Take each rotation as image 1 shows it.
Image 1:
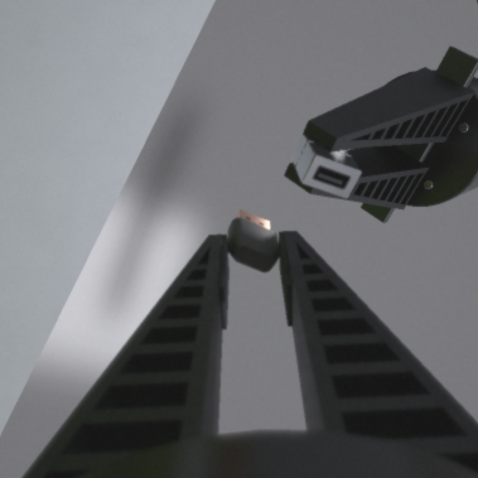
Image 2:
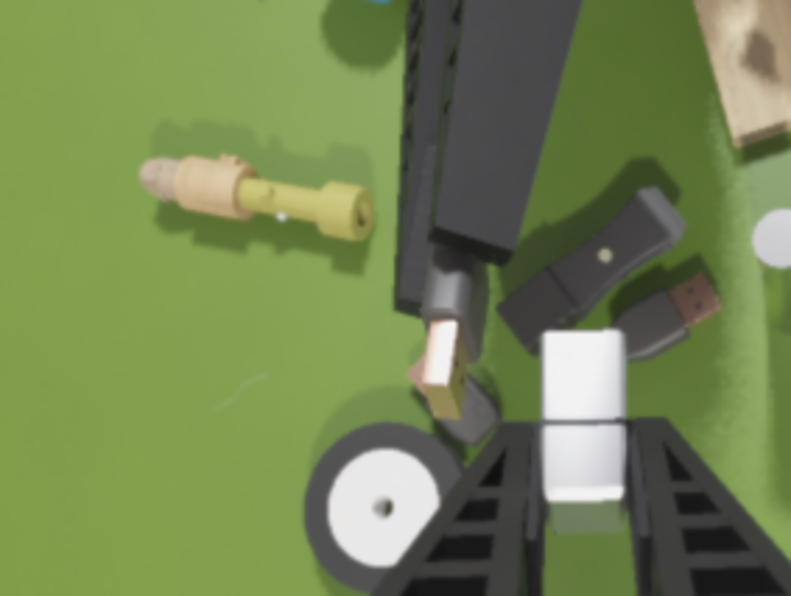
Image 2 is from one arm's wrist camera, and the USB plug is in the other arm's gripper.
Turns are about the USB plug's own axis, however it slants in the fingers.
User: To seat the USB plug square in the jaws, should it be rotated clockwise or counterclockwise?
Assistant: counterclockwise
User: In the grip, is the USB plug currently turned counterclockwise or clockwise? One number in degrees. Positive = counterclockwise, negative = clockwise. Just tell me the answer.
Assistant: -27.1
